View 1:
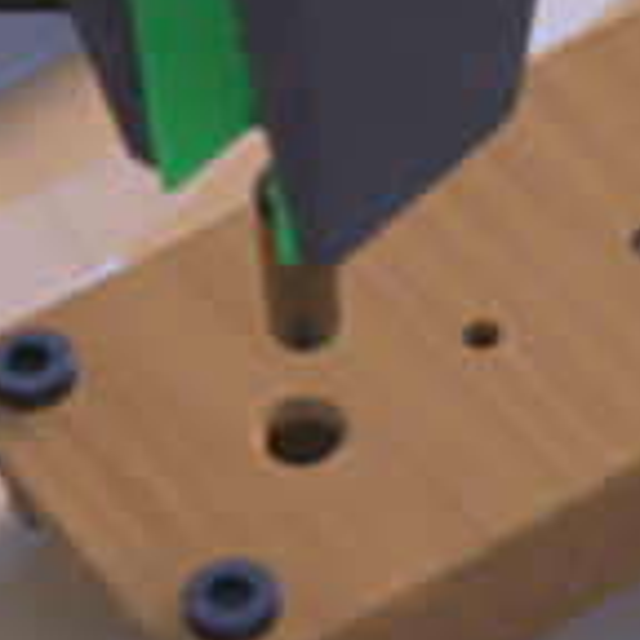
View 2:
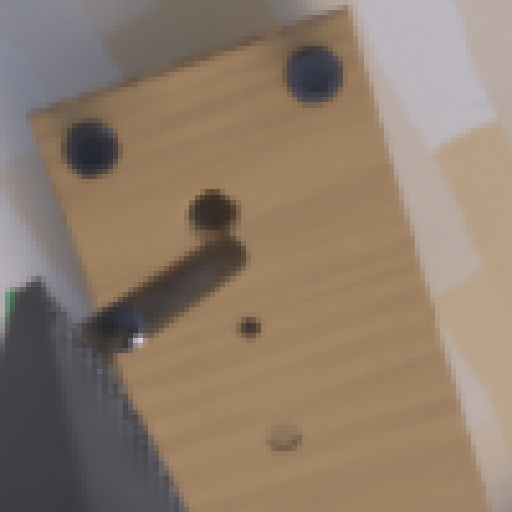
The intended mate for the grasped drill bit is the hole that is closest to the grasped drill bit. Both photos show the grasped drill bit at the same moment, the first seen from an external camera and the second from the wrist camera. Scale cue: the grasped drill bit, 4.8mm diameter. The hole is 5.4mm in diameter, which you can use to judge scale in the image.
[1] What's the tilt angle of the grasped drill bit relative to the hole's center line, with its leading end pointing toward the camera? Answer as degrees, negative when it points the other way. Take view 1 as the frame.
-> -27
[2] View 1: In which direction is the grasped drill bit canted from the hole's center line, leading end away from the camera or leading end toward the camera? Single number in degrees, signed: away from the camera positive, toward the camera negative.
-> 27
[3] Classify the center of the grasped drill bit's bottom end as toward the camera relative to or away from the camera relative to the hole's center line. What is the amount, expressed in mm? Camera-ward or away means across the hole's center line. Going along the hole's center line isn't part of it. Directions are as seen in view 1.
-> away, 1.0 mm
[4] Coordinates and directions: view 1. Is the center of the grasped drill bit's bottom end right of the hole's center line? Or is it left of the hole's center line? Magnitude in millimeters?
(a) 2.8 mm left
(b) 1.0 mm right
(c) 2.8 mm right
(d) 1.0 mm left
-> b
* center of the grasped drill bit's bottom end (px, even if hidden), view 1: (303, 319)
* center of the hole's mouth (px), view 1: (301, 432)
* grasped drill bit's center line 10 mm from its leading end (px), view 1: (300, 274)
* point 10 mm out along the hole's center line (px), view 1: (288, 329)
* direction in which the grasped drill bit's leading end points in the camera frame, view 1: [-0.10, 0.30, 0.95]
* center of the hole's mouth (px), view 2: (211, 214)
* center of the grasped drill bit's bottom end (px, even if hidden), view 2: (227, 254)
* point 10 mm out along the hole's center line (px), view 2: (219, 245)
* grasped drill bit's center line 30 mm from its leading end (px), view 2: (104, 338)
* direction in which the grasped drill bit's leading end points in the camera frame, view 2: [0.46, -0.28, 0.84]
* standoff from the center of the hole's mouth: 9.6 mm
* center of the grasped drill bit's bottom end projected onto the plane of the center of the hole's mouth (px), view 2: (219, 224)
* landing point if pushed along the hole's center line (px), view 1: (315, 418)
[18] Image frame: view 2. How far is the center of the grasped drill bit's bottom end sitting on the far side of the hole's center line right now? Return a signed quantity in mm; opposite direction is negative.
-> 1.4
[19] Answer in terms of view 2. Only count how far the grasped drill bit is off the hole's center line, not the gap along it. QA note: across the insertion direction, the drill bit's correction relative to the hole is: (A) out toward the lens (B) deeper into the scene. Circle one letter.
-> A
